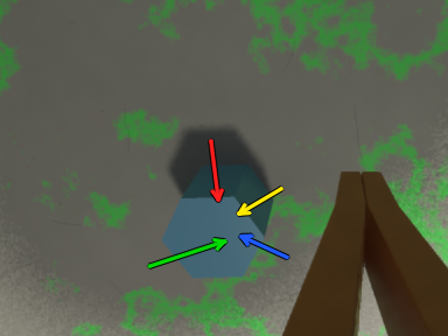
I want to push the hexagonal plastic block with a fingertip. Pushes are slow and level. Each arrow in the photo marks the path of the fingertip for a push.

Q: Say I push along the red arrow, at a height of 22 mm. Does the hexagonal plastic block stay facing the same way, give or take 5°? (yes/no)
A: yes
